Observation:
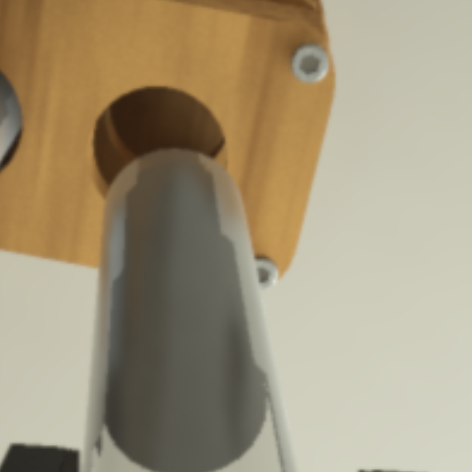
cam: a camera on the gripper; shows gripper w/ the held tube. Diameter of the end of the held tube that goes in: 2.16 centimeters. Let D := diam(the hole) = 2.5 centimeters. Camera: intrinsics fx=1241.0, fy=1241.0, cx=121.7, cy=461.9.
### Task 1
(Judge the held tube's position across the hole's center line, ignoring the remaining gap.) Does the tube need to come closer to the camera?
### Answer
No.

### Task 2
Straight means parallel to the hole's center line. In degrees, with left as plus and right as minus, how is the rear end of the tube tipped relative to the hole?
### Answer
-5°

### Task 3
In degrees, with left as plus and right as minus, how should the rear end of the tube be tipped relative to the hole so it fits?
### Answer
+5°

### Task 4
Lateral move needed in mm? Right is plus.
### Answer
-4.8 mm

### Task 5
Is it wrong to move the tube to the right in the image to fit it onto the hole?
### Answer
Yes
